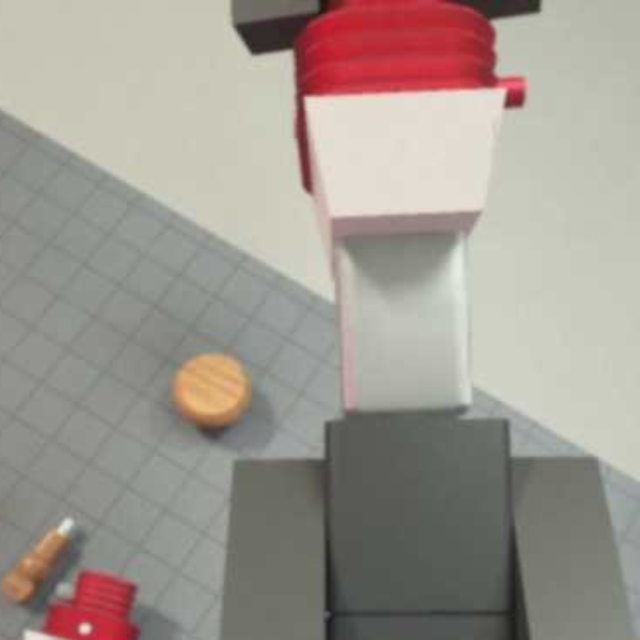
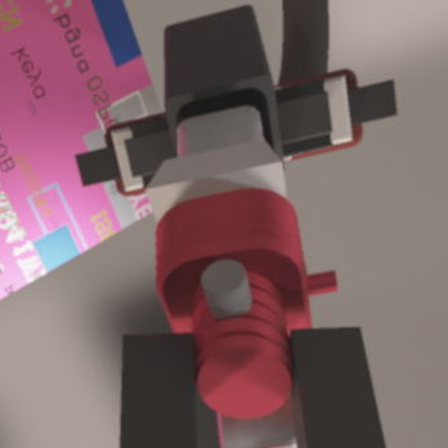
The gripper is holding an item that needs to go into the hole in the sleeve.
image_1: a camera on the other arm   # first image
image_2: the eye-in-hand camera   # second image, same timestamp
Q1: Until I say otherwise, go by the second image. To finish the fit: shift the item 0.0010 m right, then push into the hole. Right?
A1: Not yet. Tilt the item's back end 10° toward the camera, pivoting on its tip. Then make that move, and guide it straight in.

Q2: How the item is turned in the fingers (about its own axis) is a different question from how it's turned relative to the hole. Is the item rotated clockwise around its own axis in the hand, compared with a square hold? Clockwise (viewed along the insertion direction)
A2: No
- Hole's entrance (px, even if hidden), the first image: (410, 438)
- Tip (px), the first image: (403, 417)
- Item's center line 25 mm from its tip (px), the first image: (396, 247)
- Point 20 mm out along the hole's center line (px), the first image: (408, 308)
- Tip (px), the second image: (223, 145)
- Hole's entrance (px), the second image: (226, 138)
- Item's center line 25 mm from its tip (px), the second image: (229, 220)
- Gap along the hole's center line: 0.0033 m
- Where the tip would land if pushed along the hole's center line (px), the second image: (222, 138)
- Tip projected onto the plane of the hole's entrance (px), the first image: (403, 439)

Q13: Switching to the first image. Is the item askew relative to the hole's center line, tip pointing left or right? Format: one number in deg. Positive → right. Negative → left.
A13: 1

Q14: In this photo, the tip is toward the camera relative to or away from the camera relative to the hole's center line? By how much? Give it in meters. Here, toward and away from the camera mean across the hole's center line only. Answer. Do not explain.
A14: Away, 0.0002 m
